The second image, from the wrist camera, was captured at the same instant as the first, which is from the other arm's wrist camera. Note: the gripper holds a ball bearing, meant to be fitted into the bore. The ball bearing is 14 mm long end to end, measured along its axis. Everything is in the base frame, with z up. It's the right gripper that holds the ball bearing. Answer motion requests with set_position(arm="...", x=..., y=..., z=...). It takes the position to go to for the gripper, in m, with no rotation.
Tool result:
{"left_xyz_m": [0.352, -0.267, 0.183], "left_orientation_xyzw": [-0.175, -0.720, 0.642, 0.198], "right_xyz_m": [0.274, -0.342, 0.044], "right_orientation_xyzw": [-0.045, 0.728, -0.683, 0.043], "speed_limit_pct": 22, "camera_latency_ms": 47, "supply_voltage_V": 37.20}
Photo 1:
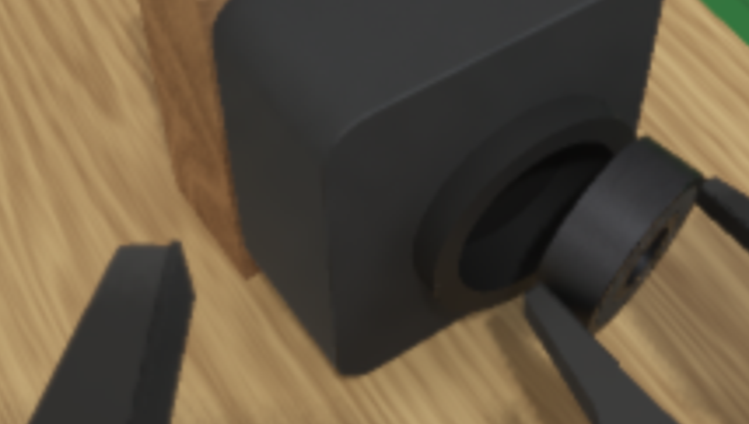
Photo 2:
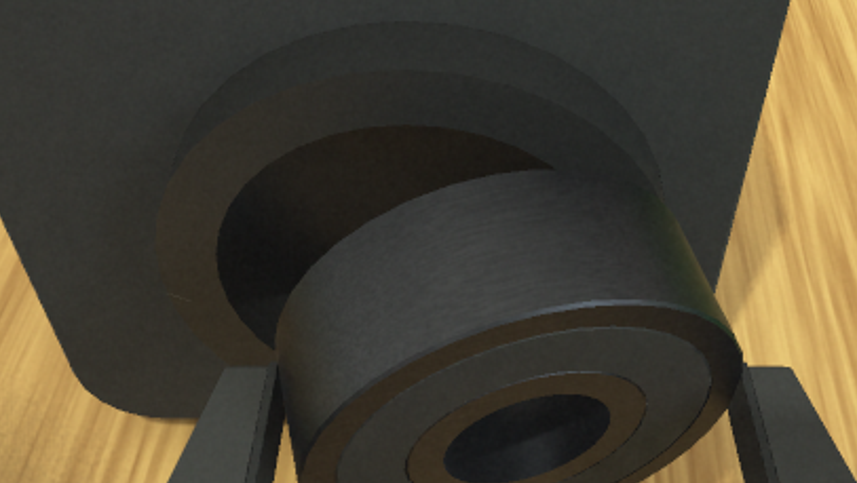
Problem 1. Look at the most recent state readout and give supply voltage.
37.20 V

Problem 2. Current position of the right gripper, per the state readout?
[0.274, -0.342, 0.044]

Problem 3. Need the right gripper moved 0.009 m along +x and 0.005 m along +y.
set_position(arm="right", x=0.283, y=-0.337, z=0.044)
